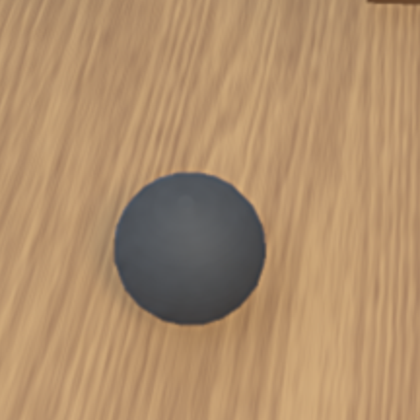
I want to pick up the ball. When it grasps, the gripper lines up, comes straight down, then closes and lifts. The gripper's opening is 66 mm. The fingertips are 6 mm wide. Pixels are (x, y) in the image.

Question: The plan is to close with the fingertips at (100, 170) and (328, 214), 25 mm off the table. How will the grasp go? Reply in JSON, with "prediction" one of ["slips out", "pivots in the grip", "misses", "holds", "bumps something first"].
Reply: {"prediction": "slips out"}
